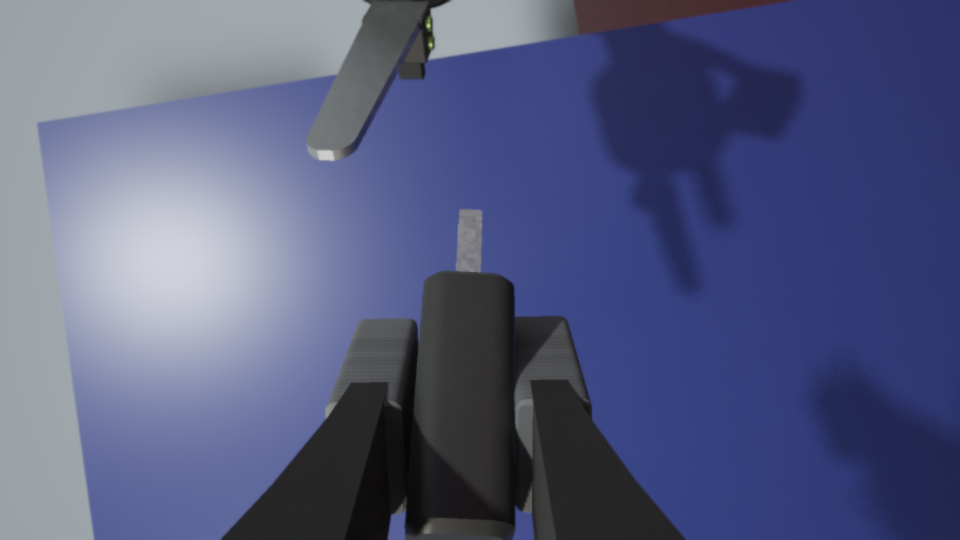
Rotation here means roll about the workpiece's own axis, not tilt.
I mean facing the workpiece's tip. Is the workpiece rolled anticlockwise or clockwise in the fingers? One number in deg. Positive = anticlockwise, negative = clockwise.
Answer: 4

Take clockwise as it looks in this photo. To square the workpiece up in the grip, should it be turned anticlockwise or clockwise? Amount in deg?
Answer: 4° anticlockwise

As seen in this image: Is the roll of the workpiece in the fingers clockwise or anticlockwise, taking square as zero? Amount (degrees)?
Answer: 4° clockwise
